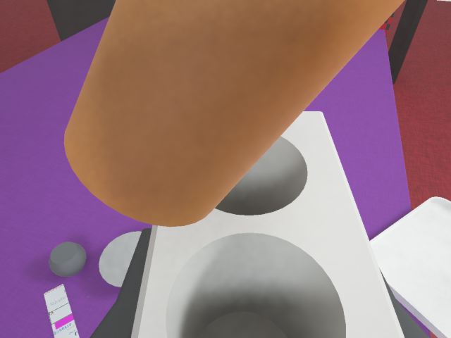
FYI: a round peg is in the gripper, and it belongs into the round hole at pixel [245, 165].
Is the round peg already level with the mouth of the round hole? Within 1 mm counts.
no

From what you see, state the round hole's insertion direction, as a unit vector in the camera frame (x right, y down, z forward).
[0.00, 0.69, 0.72]

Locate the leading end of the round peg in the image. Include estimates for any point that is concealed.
(151, 158)

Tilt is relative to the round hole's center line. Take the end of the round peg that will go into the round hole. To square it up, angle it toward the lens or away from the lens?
Away from the lens

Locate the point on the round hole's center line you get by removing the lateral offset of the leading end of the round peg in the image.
(249, 102)

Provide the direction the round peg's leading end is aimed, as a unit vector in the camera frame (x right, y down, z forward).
[-0.55, 0.65, 0.53]

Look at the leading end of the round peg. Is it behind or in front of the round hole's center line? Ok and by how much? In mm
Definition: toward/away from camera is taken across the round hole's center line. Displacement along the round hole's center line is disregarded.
in front, 16.6 mm

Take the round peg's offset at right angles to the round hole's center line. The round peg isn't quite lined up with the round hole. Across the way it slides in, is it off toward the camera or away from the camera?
toward

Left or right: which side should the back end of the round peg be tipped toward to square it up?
Left

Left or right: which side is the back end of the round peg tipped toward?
Right

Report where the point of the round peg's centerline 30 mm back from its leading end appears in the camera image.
(246, 8)

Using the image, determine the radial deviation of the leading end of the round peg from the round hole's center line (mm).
26.3 mm
